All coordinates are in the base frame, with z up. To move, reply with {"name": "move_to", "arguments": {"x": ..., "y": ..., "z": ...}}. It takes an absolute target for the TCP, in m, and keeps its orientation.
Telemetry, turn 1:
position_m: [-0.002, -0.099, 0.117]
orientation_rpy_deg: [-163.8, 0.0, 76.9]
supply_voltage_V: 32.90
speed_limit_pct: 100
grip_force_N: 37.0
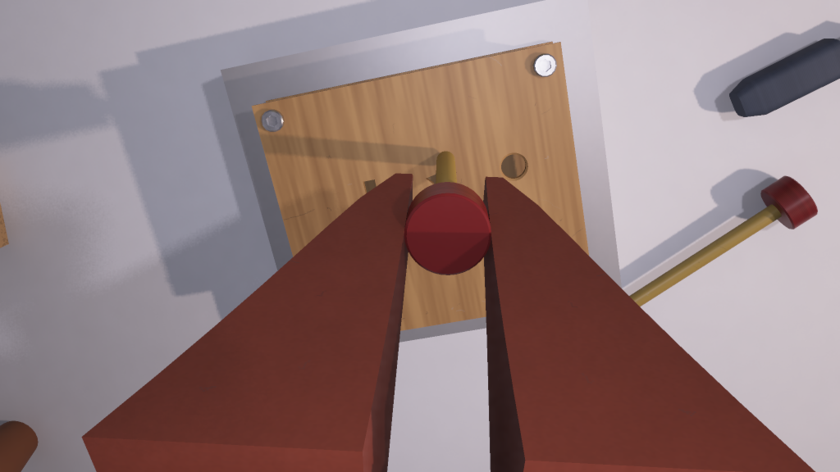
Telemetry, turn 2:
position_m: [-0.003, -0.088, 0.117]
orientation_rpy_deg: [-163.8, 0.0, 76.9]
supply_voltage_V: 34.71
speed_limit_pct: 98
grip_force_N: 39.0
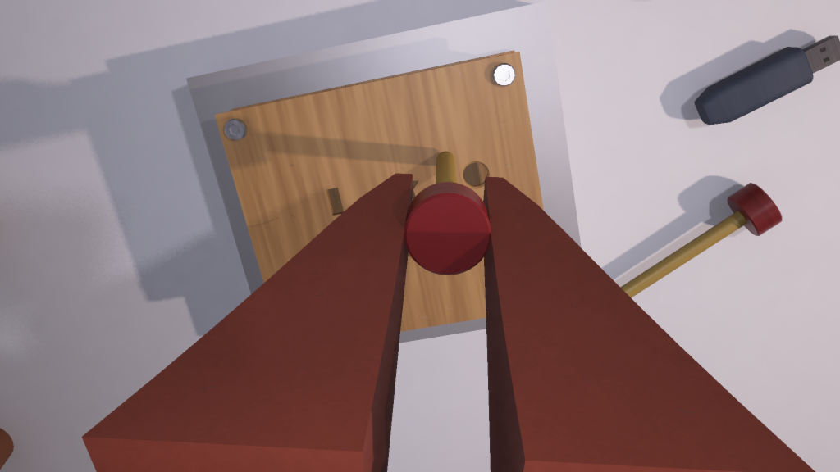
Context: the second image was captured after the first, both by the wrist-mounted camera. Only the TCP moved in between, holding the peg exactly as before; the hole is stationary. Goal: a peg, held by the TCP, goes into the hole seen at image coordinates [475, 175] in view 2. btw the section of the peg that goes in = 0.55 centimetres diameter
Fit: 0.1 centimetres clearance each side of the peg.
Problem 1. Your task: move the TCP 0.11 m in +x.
{"name": "move_to", "arguments": {"x": 0.107, "y": -0.088, "z": 0.117}}
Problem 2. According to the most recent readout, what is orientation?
[-163.8, 0.0, 76.9]
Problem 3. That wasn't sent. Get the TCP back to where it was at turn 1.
{"name": "move_to", "arguments": {"x": -0.002, "y": -0.099, "z": 0.117}}
